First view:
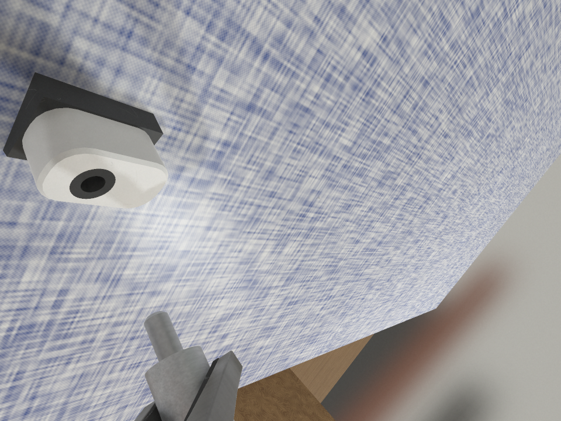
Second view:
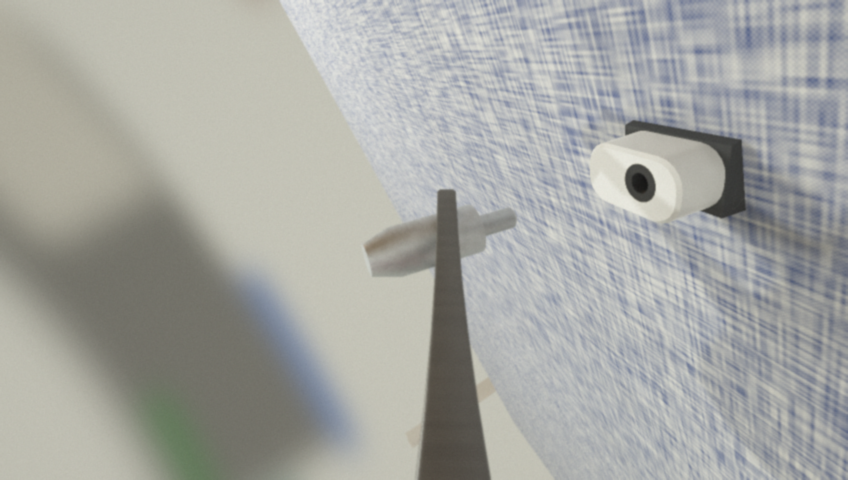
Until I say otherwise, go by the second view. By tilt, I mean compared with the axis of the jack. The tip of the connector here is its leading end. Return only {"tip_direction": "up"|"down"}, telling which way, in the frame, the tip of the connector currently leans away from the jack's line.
{"tip_direction": "down"}

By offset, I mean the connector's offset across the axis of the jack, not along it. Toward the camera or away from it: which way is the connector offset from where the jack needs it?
Away

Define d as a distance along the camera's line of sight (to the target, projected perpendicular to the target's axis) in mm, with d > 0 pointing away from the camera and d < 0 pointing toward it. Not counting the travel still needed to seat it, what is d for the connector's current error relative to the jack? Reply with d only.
2

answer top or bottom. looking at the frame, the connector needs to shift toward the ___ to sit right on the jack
bottom

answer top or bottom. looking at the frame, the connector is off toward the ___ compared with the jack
top

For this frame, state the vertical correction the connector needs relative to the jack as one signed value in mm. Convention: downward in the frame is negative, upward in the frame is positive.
-3 mm
